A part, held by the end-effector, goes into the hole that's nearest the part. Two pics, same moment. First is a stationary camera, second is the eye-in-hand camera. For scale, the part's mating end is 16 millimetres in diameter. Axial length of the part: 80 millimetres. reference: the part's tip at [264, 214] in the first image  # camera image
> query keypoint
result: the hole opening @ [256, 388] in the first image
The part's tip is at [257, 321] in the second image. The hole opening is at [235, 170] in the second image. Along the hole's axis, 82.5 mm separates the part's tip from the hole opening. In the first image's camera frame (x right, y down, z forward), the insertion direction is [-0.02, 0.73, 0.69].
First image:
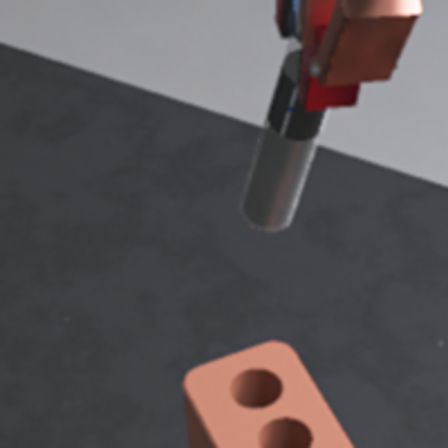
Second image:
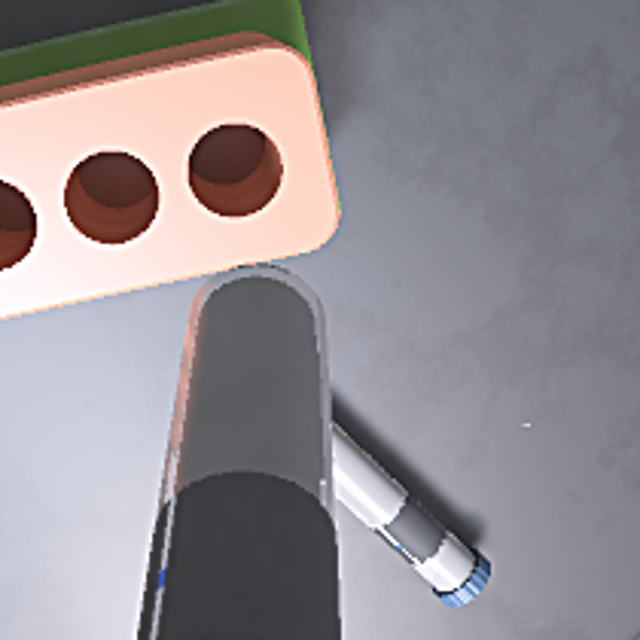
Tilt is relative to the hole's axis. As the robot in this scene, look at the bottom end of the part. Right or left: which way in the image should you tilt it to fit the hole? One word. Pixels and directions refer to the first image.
right
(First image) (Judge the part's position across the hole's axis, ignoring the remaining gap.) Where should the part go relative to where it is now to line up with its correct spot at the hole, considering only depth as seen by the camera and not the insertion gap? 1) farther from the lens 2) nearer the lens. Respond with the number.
1
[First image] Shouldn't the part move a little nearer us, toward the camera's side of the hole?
No
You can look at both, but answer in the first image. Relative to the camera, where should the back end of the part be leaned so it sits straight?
Away from the camera
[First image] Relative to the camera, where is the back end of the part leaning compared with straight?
Toward the camera
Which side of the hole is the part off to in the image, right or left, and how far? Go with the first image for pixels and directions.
Right, 5 mm
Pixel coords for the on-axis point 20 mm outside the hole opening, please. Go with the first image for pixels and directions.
[254, 348]
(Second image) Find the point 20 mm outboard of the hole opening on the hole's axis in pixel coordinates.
[243, 189]
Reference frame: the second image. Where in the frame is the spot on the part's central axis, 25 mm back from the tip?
[250, 447]
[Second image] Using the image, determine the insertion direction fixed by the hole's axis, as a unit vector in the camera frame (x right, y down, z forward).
[-0.05, -0.28, 0.96]
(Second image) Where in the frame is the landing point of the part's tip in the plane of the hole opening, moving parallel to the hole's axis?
[219, 192]
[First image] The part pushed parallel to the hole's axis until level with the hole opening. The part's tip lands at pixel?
[270, 392]
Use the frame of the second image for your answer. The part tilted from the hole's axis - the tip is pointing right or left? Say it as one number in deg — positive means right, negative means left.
6
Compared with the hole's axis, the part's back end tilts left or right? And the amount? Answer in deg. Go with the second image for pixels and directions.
6° left
